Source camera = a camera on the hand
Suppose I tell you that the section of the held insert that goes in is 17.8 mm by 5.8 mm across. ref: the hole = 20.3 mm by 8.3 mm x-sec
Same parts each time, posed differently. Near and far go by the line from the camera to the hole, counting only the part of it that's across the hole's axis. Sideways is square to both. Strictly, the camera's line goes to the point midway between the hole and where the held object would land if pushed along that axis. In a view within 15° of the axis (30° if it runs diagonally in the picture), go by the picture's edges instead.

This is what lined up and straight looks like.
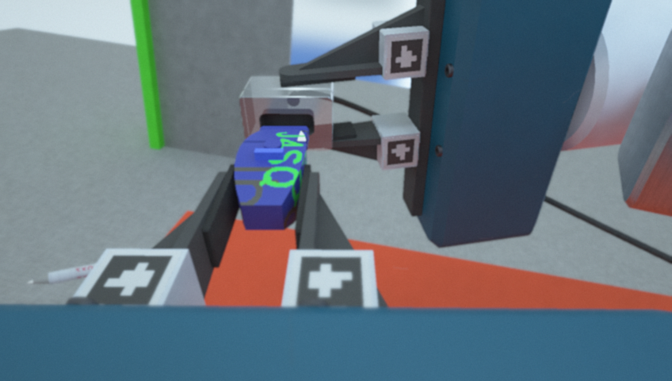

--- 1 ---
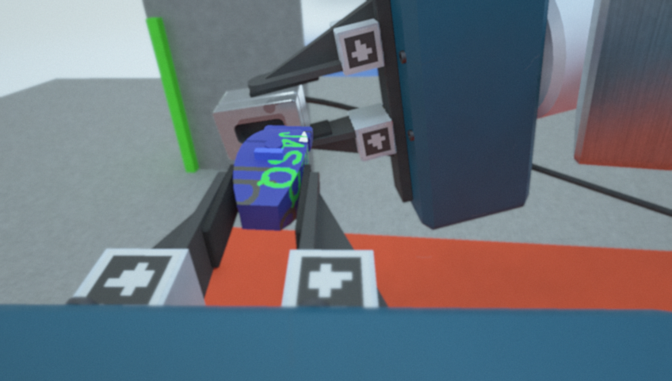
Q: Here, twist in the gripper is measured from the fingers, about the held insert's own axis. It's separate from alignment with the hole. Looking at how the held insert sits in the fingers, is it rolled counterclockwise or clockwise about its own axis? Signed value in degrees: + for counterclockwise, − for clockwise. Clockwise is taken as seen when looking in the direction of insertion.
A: 0
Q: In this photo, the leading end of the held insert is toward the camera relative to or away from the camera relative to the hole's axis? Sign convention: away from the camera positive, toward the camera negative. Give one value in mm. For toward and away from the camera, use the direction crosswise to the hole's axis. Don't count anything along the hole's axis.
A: -11.3
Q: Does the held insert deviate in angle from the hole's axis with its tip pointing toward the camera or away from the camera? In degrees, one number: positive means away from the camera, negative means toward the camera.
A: -1

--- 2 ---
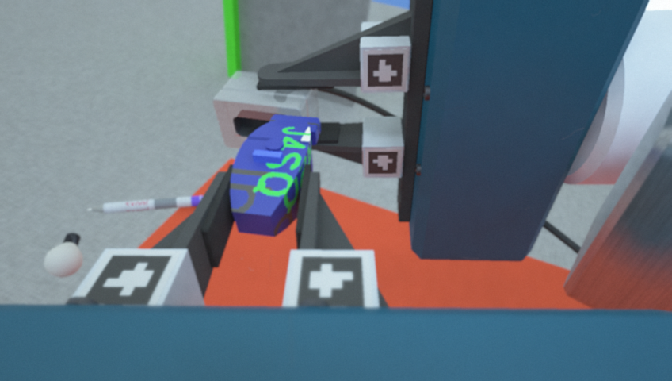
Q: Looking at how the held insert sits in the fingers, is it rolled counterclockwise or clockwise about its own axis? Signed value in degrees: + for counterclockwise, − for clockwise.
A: +1
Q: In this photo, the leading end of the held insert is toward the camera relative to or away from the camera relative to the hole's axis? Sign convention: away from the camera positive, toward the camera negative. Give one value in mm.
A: -13.8
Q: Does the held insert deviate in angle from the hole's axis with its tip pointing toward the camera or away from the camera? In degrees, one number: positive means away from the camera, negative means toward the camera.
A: +2

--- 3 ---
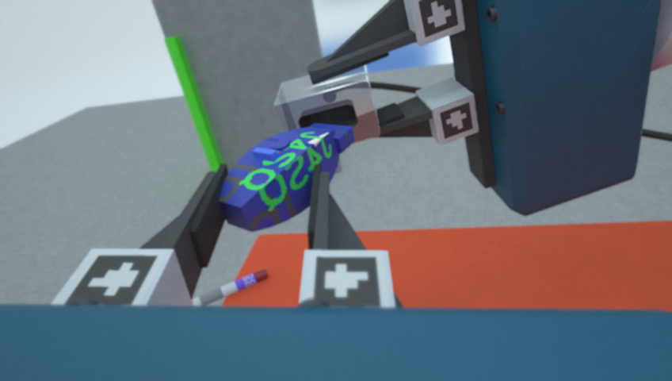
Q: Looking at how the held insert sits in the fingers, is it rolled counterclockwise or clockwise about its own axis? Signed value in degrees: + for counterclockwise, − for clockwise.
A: +16
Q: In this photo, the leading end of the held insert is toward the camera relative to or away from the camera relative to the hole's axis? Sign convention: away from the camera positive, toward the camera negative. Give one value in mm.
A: +1.4
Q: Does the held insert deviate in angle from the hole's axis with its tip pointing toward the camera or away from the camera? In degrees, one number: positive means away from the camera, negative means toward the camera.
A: -9

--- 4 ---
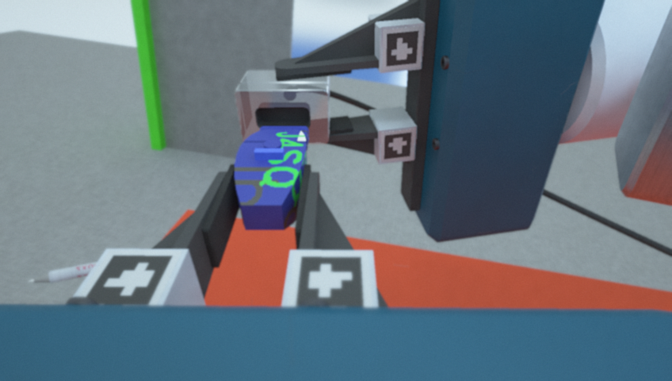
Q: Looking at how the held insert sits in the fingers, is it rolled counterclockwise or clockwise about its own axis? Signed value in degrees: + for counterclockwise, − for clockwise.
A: 0
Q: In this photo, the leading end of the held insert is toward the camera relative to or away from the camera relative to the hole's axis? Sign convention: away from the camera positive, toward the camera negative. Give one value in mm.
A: +1.5
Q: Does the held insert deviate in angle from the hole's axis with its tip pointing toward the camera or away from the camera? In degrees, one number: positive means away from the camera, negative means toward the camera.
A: 0

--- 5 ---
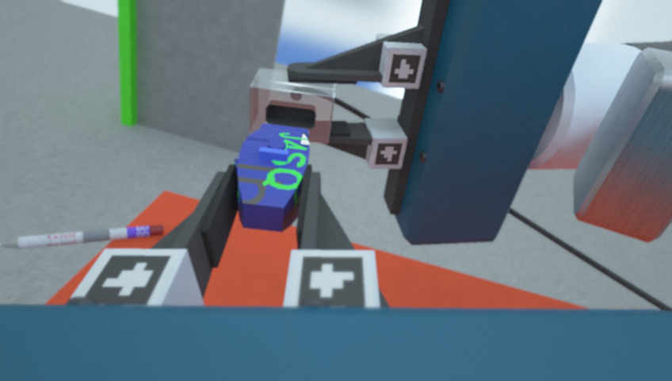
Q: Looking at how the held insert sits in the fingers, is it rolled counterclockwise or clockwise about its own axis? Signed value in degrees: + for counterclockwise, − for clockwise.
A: -8
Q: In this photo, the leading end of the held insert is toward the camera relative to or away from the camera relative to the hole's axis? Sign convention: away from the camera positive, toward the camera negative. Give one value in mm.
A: -3.3
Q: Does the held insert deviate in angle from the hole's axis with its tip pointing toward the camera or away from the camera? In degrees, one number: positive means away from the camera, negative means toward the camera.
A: 0
